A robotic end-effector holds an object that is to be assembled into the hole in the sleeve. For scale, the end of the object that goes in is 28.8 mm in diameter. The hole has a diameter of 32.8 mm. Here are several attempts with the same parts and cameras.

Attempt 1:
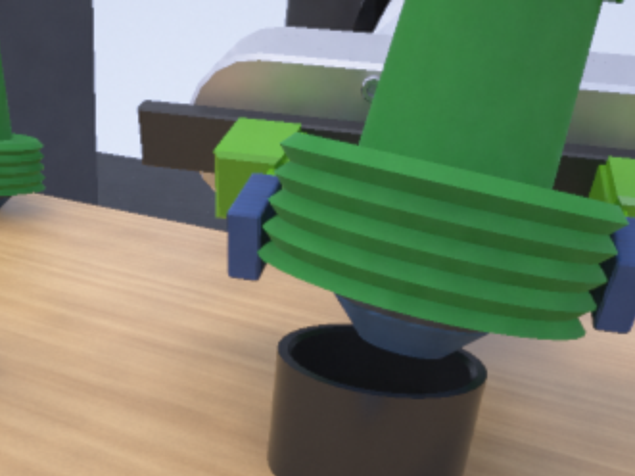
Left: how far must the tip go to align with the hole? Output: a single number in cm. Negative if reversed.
0.32
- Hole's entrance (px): (381, 356)
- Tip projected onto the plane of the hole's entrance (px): (399, 356)

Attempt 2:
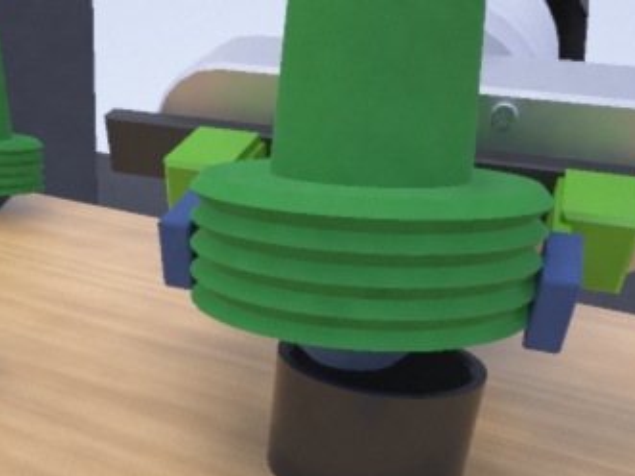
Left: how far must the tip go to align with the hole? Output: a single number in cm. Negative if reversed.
-0.51
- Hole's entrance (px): (381, 356)
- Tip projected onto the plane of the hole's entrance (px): (352, 357)

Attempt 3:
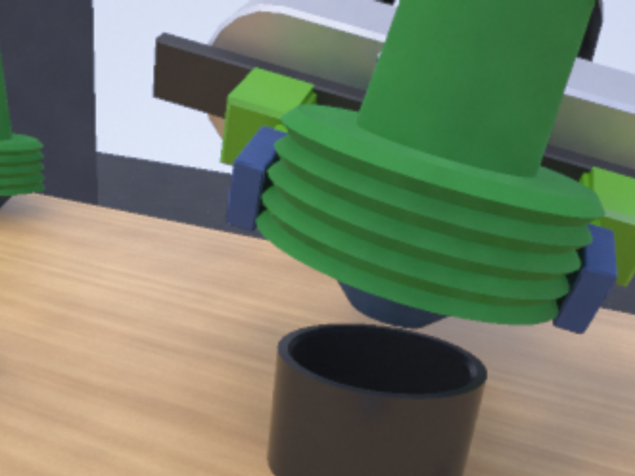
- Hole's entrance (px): (381, 356)
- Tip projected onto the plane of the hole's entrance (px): (384, 335)

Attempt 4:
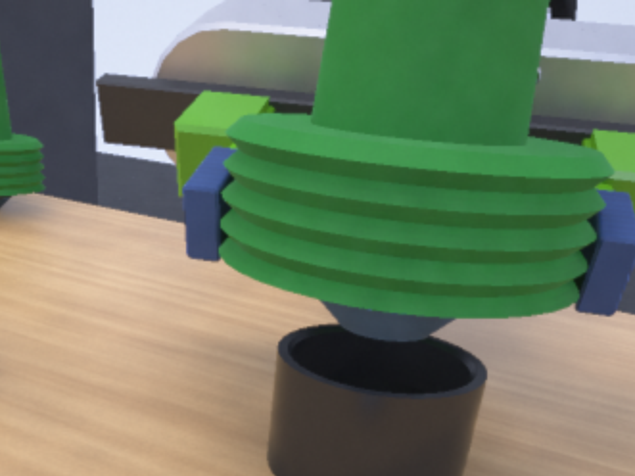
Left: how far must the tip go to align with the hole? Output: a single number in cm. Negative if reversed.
-0.03
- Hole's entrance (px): (381, 356)
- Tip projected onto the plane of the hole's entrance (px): (377, 367)

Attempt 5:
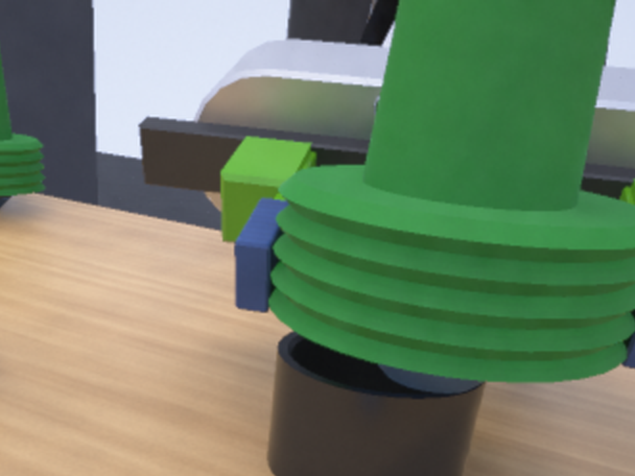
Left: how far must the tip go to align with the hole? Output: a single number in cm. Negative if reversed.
0.89
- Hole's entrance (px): (381, 356)
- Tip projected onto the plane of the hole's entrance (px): (429, 375)
